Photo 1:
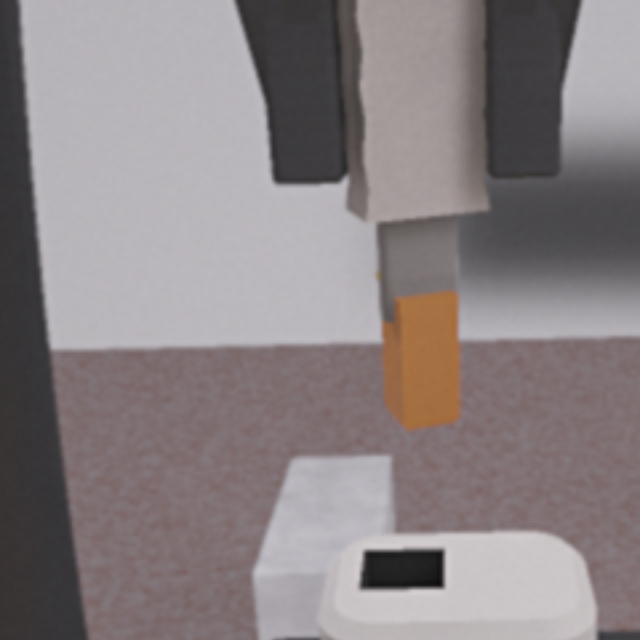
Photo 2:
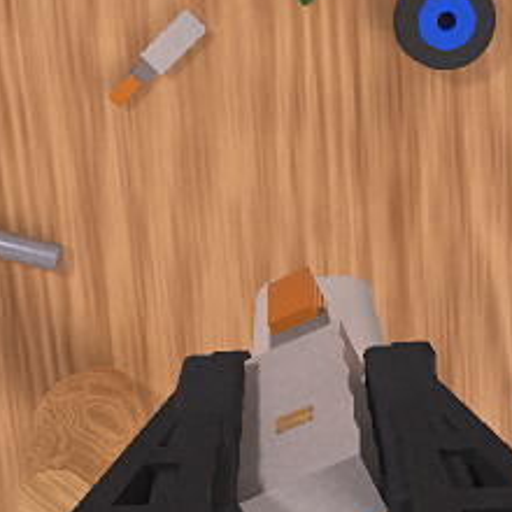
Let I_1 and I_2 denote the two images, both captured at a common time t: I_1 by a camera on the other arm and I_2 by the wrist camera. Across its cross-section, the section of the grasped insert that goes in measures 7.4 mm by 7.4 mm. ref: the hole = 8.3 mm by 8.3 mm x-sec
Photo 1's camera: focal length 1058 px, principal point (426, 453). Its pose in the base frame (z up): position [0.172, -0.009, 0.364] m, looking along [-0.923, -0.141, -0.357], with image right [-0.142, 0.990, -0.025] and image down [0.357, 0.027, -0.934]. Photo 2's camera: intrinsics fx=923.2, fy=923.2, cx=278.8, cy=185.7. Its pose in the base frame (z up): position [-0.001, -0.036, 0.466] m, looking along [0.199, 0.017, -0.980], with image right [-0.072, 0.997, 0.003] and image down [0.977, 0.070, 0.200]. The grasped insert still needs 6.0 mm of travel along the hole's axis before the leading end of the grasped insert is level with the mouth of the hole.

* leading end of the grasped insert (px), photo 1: (422, 417)
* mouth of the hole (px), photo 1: (403, 568)
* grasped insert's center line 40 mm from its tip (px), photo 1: (413, 85)
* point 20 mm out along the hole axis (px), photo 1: (394, 387)
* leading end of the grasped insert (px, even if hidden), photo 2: (297, 292)
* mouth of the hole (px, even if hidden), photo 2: (295, 430)
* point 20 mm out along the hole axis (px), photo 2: (296, 492)
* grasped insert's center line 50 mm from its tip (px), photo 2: (310, 462)
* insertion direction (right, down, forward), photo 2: [0.00, -0.24, 0.97]
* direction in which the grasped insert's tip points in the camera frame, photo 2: [-0.01, -0.28, 0.96]
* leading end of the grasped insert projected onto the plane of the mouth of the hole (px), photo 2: (296, 279)
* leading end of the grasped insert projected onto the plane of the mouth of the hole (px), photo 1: (423, 460)

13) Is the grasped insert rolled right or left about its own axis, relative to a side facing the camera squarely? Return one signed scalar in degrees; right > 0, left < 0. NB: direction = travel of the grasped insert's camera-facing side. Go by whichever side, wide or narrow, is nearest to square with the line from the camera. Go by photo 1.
+20

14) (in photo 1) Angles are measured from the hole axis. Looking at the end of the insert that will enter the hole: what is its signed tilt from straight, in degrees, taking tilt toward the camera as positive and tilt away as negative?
-2°

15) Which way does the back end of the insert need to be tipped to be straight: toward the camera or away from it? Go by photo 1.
The back end needs to be tipped away from the camera.

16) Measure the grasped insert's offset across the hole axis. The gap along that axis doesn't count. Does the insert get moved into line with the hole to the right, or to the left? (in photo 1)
left

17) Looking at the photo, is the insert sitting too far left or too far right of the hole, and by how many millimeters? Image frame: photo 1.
Too far right, 2.9 mm

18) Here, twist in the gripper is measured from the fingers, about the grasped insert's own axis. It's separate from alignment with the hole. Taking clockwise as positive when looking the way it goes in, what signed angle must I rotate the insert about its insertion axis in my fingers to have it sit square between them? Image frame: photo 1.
22°

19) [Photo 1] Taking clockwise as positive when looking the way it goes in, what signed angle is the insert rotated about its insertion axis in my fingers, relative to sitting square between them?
-22°

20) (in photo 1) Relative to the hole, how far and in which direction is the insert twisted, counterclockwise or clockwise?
It's twisted 22° counterclockwise.

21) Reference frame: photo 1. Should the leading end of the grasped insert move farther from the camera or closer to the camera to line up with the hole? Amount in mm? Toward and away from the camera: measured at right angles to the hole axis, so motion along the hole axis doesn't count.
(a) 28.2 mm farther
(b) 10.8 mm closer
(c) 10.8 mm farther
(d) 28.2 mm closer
d

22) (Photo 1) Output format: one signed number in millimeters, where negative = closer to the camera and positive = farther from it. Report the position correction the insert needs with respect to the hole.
-28.2

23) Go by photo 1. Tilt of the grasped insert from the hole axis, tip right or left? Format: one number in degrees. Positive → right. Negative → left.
-1

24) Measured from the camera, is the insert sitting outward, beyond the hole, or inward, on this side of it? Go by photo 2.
Inward

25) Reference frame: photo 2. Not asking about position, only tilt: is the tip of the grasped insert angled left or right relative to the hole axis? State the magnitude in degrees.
left, 1°
